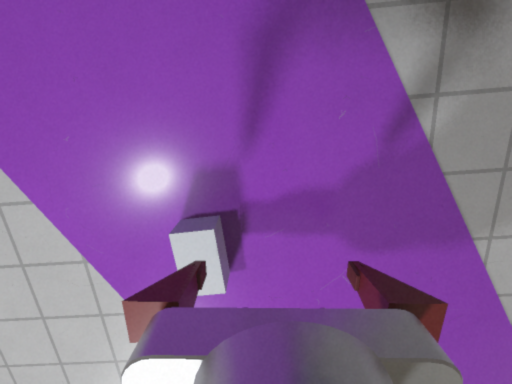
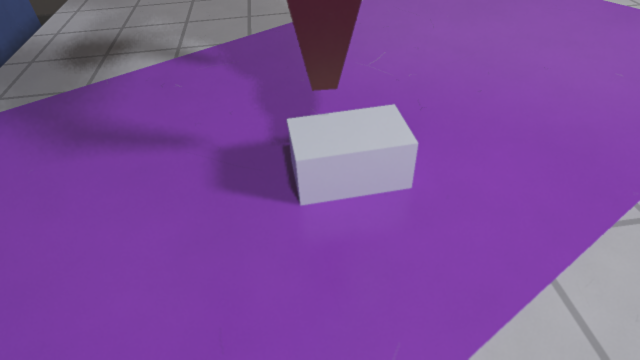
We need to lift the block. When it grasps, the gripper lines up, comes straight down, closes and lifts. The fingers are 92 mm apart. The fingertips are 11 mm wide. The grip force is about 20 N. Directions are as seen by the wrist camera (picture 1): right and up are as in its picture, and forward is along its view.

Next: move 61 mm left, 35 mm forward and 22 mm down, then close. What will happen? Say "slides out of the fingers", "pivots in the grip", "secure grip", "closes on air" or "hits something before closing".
secure grip

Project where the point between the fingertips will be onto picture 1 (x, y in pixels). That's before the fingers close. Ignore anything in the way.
[196, 281]

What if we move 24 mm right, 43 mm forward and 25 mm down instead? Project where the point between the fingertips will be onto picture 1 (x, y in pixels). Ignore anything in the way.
[300, 282]

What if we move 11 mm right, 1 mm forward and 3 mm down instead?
[293, 271]

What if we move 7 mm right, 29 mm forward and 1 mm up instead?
[281, 255]

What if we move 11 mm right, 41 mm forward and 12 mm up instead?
[285, 237]

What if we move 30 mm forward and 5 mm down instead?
[273, 262]
